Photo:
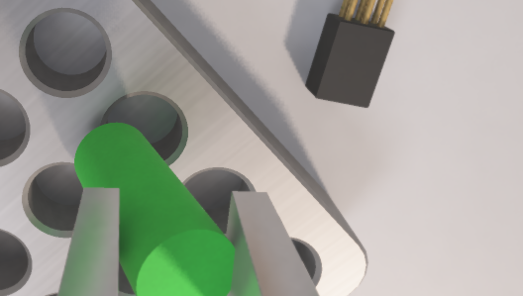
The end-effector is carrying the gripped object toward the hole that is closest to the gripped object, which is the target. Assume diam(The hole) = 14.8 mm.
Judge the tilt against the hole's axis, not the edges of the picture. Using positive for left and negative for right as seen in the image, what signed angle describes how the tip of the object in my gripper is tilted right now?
17°

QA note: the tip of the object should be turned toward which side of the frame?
Right

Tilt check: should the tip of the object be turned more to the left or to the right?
right

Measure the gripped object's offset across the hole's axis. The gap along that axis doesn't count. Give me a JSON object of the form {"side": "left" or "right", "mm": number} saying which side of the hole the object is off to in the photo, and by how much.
{"side": "left", "mm": 6.1}

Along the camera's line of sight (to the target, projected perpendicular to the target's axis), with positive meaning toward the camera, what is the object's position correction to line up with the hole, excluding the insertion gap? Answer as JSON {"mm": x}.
{"mm": 4.0}

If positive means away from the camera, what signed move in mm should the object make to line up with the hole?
-4.0 mm

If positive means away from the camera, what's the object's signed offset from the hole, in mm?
+4.0 mm

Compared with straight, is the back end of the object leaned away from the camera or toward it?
Away from the camera

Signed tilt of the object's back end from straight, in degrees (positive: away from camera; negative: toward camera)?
+2°

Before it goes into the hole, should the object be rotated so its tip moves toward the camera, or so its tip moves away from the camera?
It should be rotated so its tip moves away from the camera.
